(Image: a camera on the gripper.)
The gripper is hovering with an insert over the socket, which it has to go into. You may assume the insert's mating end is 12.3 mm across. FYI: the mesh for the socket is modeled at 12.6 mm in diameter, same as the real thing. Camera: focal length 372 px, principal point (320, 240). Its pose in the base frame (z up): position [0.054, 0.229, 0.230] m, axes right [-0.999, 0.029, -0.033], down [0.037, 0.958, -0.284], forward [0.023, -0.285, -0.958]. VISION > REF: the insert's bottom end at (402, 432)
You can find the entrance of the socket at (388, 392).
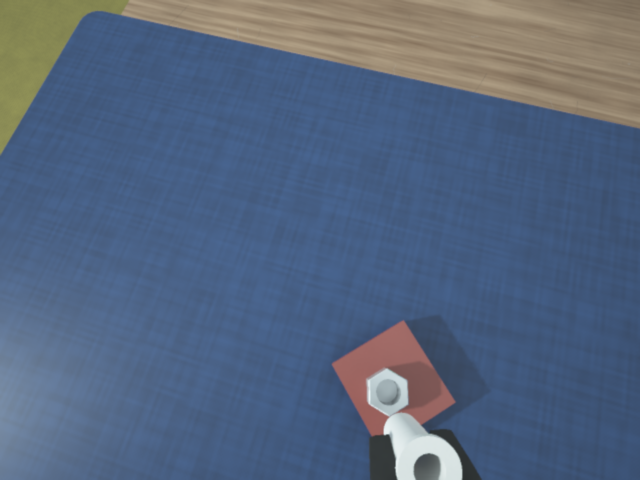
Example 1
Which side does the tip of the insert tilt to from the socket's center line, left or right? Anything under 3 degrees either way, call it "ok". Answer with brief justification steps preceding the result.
Tip at (402, 432)
30 mm back along its center line: (428, 469)
If it were straight, that would be at (422, 456)
The difference has a component of 4.8 px right
At about 3.88 px/mm, that's 4.8 / 3.88 = 1.2 mm
Its rear end leans asin(1.2 / 30) = 2° that way, so its tip points left
Answer: ok

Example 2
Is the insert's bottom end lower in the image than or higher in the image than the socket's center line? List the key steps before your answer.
Tip at (402, 432), socket at (388, 392)
Gap along the axis ≈ 64.2 mm
Pushed straight in, it lands at (379, 405)
Its miss has a component of 13.1 px toward the bottom of the picture
Scale that way ≈ 2.14 px/mm
Offset = 13.1 / 2.14 = 6.1 mm
Answer: Lower

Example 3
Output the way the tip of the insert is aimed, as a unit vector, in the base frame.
[0.04, -0.10, -0.99]

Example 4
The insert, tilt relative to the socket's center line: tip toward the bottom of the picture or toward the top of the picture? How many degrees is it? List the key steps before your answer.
Tip at (402, 432)
30 mm back along its center line: (428, 469)
If it were straight, that would be at (422, 456)
The difference has a component of 12.9 px toward the bottom of the picture
At about 4.35 px/mm, that's 12.9 / 4.35 = 3.0 mm
Its rear end leans asin(3.0 / 30) = 6° that way, so its tip points toward the top of the picture
Answer: Up, 6 degrees

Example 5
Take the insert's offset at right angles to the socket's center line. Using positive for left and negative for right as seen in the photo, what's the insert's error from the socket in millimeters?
+5.0 mm

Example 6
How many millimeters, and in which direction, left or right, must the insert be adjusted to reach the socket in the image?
5.0 mm, right

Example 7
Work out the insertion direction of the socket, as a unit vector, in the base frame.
[0.00, 0.00, -1.00]

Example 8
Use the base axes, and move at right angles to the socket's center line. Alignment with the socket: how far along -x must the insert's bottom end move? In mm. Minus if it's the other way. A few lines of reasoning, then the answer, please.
Move right ≈ 5.0 mm, along [-1.00, 0.03, 0.00]
Move toward the bottom of the picture ≈ -6.1 mm, along [0.03, 1.00, 0.00]
x: 5.0 × -1.0 + -6.1 × 0.03 = -5.2 mm
Answer: 5.2
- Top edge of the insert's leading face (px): (401, 412)
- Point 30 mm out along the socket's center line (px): (398, 399)
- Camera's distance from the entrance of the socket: 20.7 cm
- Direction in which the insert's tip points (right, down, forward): [-0.01, 0.19, 0.98]
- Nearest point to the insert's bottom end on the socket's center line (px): (415, 412)
